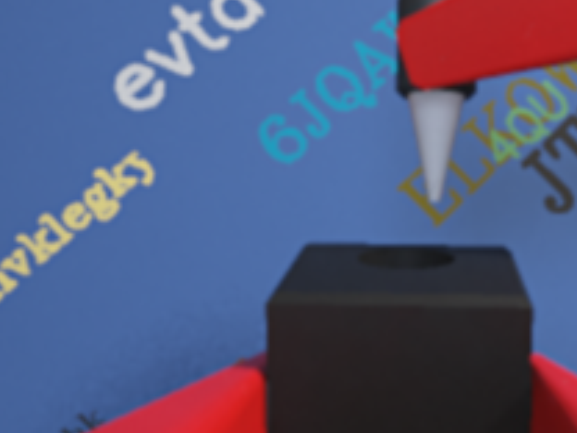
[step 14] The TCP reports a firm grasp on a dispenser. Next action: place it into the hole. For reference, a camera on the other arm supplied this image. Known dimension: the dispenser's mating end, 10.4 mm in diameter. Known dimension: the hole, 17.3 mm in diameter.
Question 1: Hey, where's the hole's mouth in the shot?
(406, 257)
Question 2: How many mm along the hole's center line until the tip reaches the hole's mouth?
8.7 mm
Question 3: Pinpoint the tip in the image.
(434, 201)
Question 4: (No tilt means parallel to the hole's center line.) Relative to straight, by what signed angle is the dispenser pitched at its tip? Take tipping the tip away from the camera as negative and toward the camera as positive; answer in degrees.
+15°
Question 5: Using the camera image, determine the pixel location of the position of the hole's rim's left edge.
(356, 257)
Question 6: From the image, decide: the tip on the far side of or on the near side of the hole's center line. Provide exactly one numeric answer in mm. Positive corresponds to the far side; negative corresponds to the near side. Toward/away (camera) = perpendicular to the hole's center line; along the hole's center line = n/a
8.8
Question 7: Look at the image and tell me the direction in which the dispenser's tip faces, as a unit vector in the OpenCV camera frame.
[-0.02, 1.00, -0.03]
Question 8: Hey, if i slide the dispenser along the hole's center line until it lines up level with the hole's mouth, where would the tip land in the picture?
(433, 247)
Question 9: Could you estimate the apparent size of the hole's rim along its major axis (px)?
99 px
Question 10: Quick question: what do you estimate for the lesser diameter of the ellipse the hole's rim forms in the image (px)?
21 px
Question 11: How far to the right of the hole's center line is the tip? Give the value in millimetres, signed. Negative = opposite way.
4.9
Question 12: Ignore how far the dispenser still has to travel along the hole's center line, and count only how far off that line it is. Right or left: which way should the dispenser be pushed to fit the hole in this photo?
It should be pushed to the left.
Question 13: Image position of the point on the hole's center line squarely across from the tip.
(406, 208)
